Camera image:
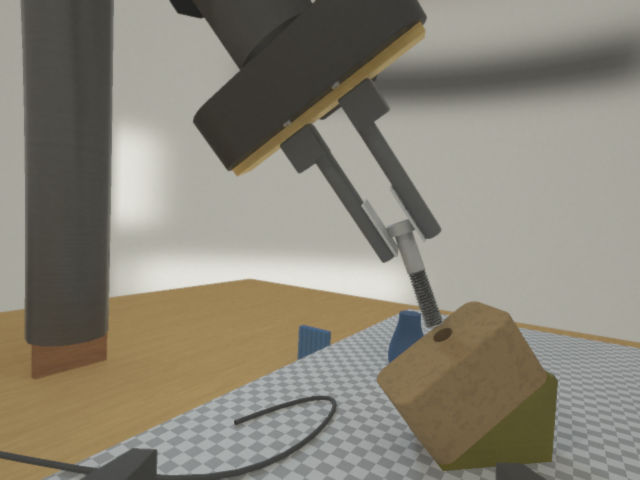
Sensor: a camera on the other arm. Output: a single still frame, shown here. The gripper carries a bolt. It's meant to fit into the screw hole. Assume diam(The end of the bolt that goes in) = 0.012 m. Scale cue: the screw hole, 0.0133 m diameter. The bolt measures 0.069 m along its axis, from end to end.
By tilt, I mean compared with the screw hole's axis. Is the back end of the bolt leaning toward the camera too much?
No
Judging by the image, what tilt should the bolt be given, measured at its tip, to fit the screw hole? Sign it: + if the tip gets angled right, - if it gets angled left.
15°
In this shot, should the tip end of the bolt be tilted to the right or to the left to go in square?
It should be tilted to the right.
